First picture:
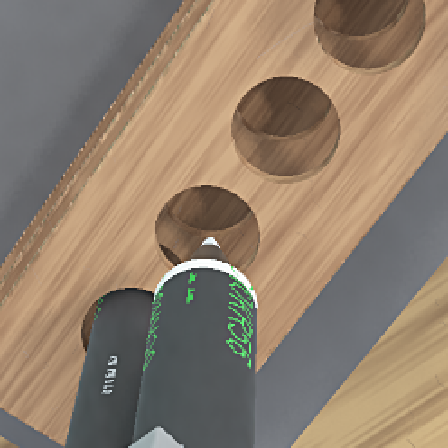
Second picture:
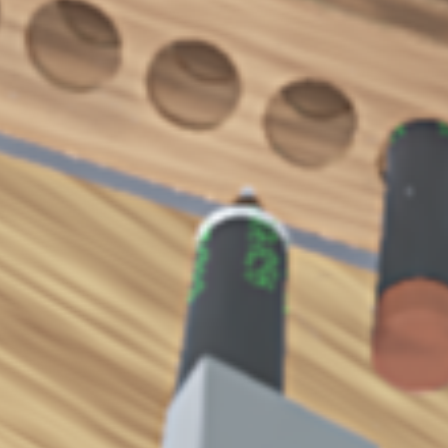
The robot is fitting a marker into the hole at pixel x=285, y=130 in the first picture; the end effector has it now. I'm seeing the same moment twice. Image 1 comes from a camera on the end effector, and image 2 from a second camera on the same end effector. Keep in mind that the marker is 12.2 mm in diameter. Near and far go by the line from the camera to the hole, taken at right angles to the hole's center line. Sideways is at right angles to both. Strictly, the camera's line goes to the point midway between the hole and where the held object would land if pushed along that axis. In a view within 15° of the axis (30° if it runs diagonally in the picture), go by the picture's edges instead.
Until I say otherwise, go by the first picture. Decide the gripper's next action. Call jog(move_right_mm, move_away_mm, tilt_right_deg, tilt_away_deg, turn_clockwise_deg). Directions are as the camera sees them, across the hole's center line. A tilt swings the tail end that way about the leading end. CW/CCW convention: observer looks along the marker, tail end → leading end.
jog(10.1, -8.2, 1, -5, 0)
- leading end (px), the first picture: [210, 241]
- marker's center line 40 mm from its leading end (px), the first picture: [197, 399]
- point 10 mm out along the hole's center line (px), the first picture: [287, 151]
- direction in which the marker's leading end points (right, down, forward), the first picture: [-0.03, -0.54, 0.84]
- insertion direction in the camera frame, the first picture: [-0.05, -0.47, 0.88]
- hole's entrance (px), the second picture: [193, 85]
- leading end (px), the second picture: [248, 191]
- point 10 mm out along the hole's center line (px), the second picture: [183, 110]
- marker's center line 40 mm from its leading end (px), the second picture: [235, 331]
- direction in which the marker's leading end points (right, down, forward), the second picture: [-0.03, -0.54, 0.84]
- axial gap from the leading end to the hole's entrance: 0.0224 m
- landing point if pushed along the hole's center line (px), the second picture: [265, 130]
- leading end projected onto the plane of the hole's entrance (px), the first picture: [213, 188]
